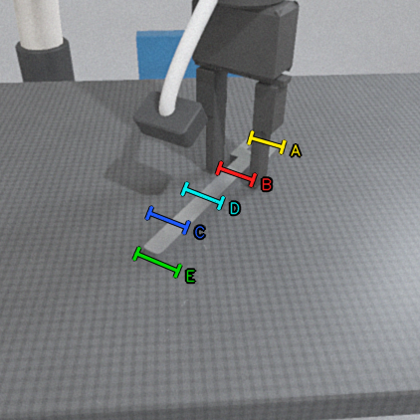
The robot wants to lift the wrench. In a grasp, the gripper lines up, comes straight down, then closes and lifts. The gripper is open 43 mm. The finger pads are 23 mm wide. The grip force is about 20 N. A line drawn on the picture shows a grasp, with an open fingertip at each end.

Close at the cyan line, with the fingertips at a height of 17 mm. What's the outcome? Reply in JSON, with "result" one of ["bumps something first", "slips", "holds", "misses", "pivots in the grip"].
{"result": "misses"}
